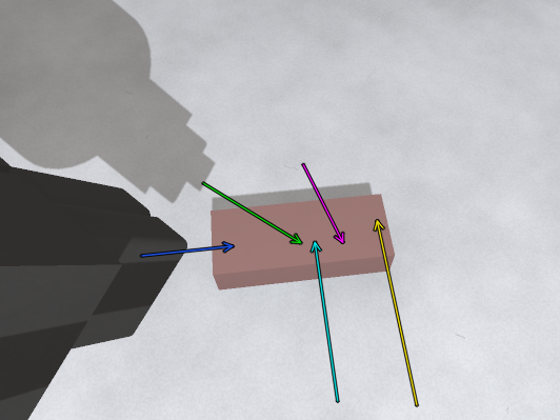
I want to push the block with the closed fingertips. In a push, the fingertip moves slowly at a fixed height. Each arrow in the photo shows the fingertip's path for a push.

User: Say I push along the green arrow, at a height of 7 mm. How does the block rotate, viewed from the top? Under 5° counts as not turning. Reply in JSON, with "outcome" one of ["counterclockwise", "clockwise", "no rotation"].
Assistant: {"outcome": "counterclockwise"}
